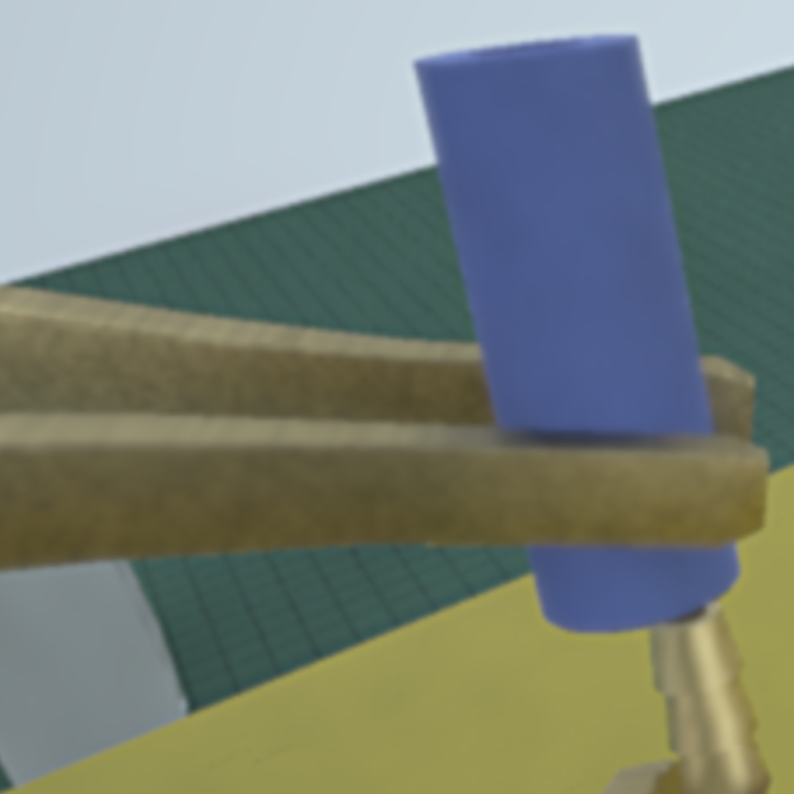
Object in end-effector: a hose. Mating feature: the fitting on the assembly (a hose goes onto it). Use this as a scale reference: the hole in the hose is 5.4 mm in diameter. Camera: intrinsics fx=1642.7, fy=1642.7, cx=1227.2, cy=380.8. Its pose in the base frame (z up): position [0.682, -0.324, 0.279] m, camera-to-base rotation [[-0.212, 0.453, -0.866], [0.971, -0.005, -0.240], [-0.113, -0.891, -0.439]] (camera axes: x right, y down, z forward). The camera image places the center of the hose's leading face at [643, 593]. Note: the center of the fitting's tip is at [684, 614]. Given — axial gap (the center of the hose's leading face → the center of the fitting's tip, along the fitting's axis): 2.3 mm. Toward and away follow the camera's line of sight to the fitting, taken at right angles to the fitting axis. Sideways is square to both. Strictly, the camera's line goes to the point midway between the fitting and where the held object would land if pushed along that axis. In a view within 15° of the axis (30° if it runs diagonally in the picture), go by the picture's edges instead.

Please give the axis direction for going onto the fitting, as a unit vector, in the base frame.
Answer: [0.11, 0.02, -0.99]
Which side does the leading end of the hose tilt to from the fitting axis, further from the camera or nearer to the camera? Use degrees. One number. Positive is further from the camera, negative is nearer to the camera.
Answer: -2
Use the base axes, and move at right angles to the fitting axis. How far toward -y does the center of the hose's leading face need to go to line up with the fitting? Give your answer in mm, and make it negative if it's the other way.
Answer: -0.8
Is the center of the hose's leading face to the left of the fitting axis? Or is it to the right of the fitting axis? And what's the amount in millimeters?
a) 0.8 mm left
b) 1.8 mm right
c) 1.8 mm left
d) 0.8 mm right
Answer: c
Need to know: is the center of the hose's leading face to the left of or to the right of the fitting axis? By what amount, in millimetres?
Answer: 1.8 mm left
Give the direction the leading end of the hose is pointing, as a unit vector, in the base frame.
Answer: [0.15, 0.01, -0.99]
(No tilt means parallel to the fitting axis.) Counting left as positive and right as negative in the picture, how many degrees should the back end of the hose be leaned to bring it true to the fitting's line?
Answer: 2°
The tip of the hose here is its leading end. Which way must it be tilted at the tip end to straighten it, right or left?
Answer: right
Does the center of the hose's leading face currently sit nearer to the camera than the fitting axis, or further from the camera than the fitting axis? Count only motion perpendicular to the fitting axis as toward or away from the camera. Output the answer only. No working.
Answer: Nearer
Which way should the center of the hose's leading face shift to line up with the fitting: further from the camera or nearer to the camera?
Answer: Further
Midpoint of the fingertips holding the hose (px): [757, 446]
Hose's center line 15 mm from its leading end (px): [587, 327]
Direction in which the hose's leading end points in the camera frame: [0.09, 0.95, 0.30]
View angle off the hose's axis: 69 deg
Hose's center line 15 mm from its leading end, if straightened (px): [577, 331]
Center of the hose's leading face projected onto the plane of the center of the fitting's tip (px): [653, 630]
